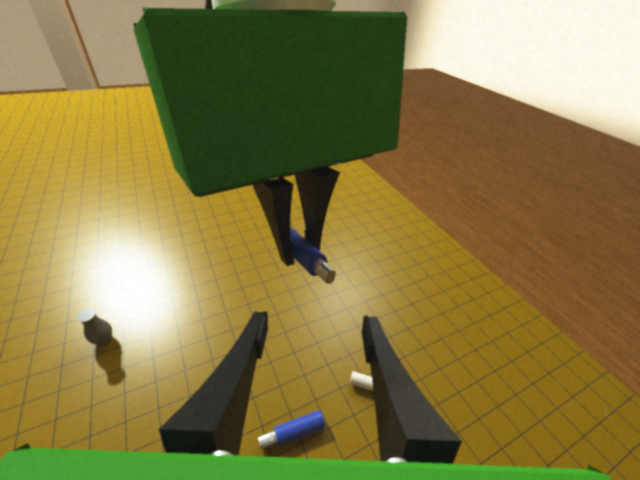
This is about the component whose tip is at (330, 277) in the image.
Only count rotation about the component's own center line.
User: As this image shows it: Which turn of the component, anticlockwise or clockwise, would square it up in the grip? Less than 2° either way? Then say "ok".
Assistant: anticlockwise
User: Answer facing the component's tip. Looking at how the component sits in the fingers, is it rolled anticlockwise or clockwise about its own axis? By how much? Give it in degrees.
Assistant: clockwise, 16°
